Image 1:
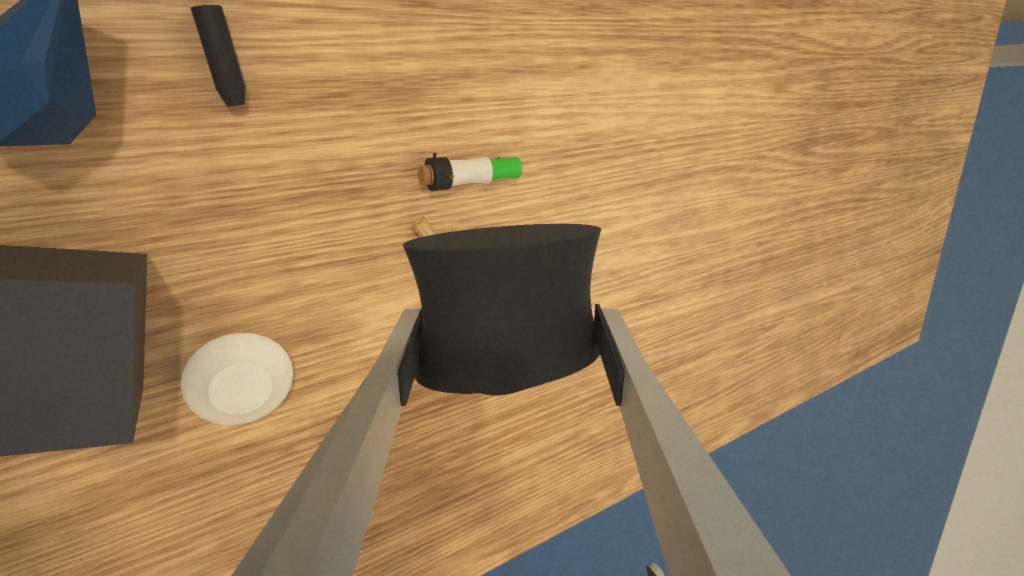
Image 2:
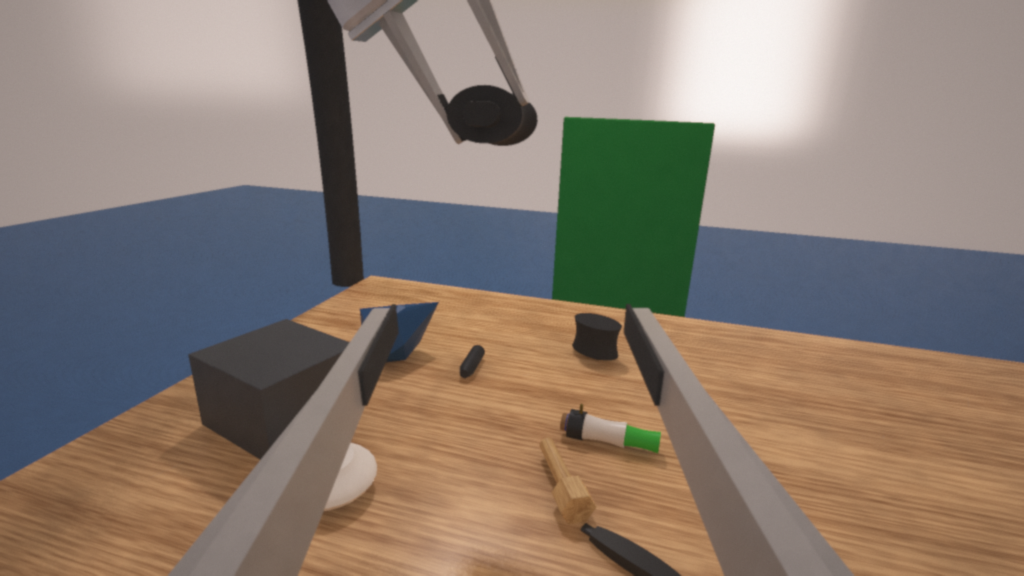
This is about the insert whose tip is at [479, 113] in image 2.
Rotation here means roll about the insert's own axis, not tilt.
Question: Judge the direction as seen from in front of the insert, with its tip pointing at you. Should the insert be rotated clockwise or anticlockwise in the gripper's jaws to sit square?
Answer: Anticlockwise
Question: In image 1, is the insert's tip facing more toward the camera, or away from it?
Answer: Away
